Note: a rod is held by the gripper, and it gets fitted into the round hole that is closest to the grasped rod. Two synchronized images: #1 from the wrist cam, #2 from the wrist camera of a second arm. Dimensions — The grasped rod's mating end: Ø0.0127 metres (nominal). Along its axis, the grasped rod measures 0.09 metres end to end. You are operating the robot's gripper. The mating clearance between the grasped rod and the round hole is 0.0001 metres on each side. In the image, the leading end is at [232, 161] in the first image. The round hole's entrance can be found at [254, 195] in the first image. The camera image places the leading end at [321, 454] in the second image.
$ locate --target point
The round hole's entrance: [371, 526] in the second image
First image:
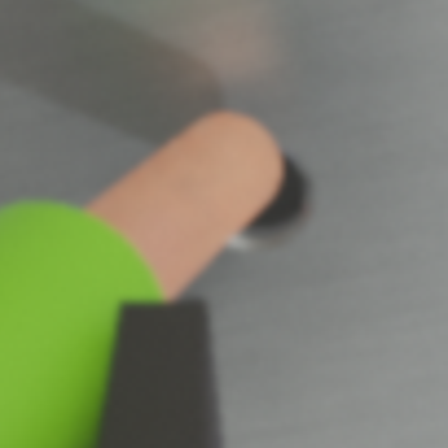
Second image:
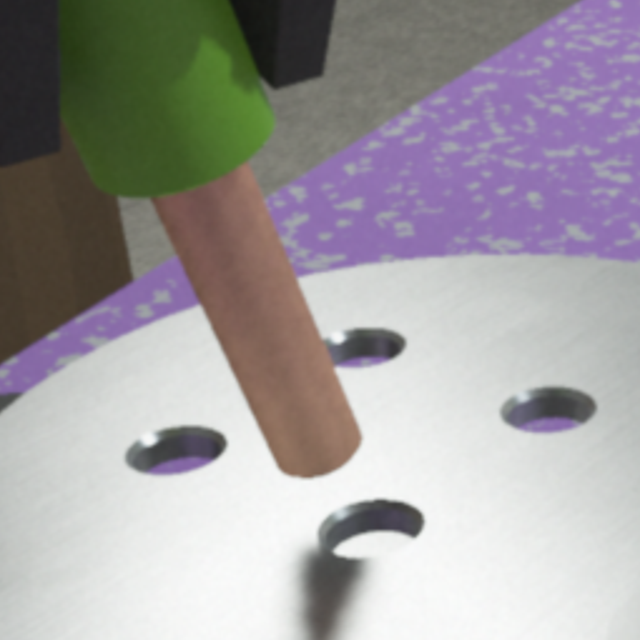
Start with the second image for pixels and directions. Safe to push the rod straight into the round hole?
No. Swing the rod's rear end 12° right and 7° farther from the camera, pivoting on its leading end. Move the rod 5.4 mm right and 5.6 mm closer to the camera. Then guide it straight in.

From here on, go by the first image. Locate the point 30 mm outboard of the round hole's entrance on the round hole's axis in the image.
[234, 284]

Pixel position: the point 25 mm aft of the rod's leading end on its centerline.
[156, 229]

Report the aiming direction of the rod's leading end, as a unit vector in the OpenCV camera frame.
[0.24, -0.42, 0.88]

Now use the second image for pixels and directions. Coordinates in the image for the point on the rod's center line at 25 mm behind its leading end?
[258, 311]

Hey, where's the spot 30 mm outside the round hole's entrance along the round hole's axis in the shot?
[346, 336]

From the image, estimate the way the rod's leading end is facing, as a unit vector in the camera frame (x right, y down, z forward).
[0.18, 0.76, 0.62]

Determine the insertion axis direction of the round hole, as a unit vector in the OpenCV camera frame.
[0.01, 0.87, 0.50]

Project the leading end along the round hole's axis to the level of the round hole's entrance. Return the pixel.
[330, 511]

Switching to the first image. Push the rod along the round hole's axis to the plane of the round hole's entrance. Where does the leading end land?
[239, 139]
